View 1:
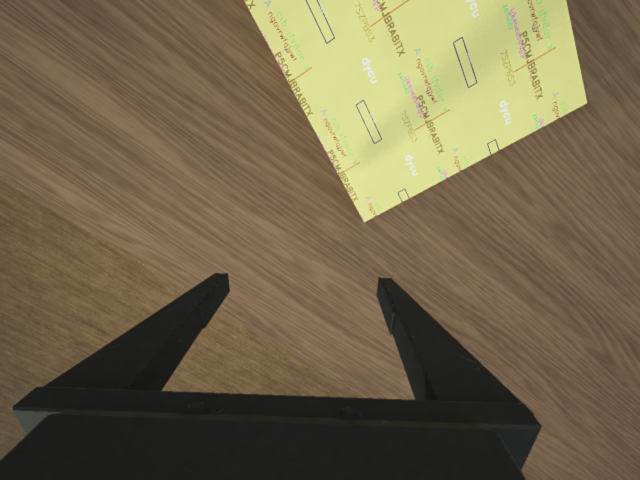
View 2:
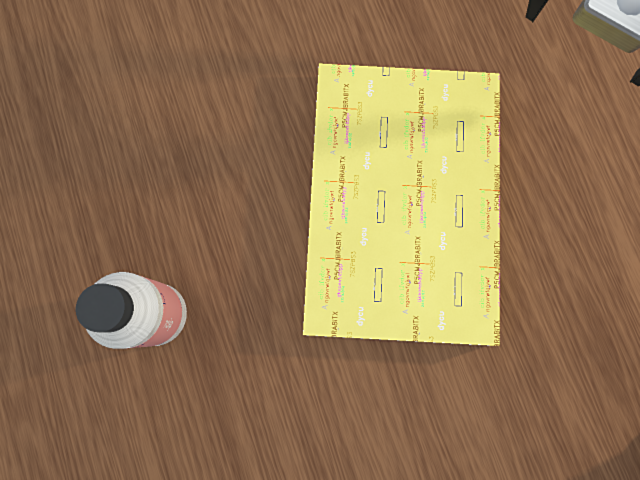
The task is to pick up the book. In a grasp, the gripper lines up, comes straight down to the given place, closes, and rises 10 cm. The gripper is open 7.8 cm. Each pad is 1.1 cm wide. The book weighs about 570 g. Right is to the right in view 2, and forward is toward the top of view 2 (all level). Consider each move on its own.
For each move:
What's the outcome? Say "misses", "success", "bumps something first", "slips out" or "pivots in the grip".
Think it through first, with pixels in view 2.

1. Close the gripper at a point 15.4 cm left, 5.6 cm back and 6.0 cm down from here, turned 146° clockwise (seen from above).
Open fingertips: (309, 149) and (408, 150)
Their height above the table: 1.4 cm
Way in: a finger hits the book at (411, 140).
Answer: bumps something first

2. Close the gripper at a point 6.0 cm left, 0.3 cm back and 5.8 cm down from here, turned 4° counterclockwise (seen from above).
Open fingertips: (432, 64) and (519, 109)
Their height above the table: 1.6 cm
Way in: clear.
The fingers overlap it by 0.8 cm from their tips.
They meet a corner or a slope.
That's too steep for friction to hold.
Answer: slips out
